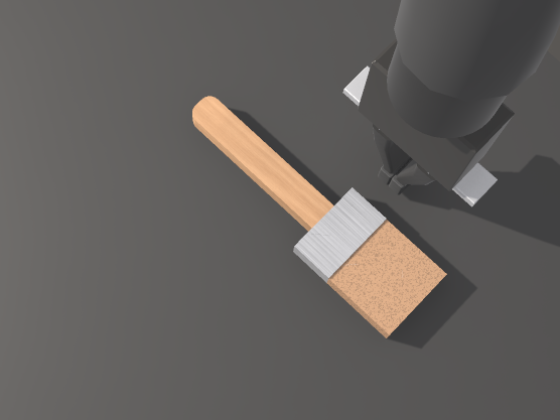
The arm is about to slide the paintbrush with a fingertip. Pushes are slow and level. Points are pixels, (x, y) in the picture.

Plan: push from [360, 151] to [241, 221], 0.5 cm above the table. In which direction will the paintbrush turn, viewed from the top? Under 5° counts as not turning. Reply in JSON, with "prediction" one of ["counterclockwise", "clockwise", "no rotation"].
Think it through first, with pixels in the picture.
In the picture, it goes mostly left.
The center of mass is at [326, 223].
The push's line passes above the center of mass.
Pushing left, above the center of mass, turns it counterclockwise.
Answer: {"prediction": "counterclockwise"}
